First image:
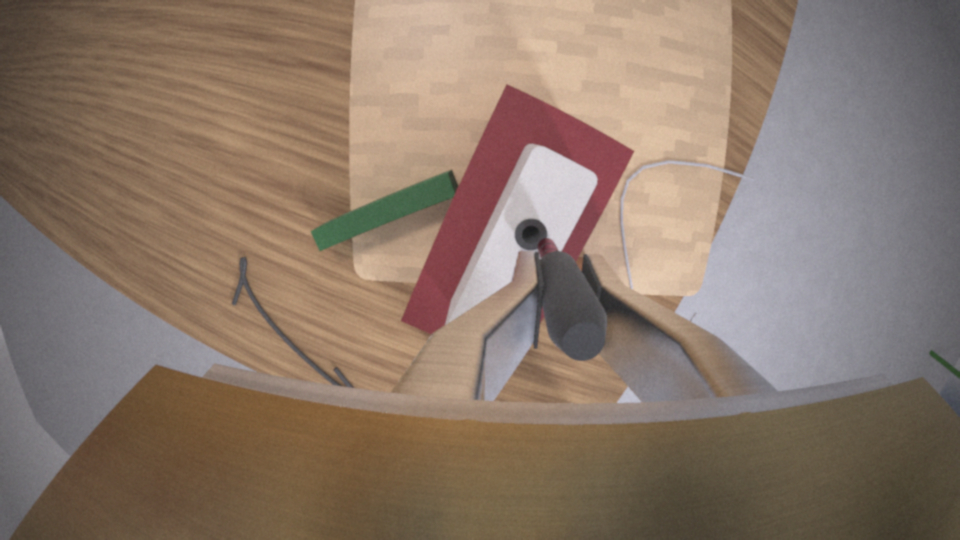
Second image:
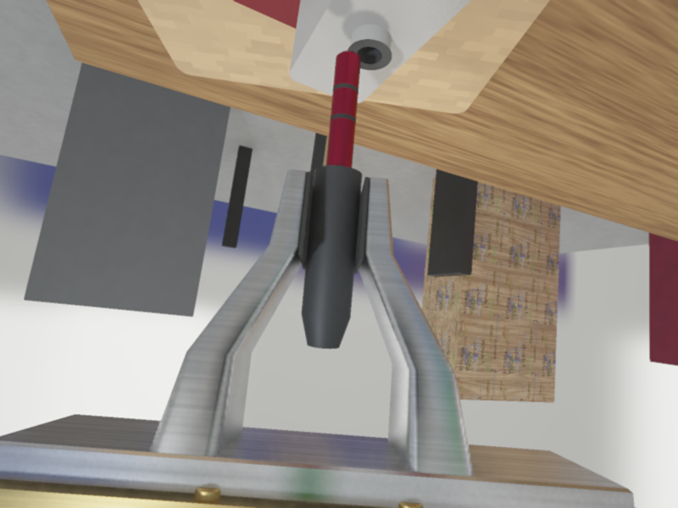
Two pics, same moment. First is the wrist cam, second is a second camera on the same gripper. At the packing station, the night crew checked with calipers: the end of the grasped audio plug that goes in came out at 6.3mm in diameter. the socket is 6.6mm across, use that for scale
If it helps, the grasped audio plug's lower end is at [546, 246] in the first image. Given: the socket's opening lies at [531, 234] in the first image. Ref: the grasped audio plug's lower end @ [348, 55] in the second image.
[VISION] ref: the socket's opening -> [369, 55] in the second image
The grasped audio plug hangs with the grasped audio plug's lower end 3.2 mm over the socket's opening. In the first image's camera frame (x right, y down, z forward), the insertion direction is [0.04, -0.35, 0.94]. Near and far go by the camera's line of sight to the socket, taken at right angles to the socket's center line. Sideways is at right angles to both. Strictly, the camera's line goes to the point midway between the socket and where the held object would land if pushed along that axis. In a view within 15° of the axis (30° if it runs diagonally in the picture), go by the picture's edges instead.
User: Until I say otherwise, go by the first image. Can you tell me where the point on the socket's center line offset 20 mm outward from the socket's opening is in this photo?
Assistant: [537, 251]
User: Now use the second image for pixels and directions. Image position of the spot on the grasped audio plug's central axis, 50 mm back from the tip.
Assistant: [331, 255]
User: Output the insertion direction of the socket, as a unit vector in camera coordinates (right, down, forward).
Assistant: [0.12, -0.98, 0.15]
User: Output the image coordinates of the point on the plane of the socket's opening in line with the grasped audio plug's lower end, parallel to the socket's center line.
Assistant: [350, 44]
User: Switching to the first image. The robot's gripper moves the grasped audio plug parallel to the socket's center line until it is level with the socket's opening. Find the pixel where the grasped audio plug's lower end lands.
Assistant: [545, 243]
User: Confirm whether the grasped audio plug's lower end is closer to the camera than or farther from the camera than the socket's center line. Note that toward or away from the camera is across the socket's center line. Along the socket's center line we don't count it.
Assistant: Farther
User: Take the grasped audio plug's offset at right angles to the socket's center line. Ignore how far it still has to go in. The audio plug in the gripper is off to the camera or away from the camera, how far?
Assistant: Away from the camera, 5.0 mm.
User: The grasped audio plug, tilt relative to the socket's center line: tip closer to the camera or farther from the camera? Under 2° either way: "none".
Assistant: Farther
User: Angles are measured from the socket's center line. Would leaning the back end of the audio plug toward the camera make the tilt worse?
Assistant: Yes
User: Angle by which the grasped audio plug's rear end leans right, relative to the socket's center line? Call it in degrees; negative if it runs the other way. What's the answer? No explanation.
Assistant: -1
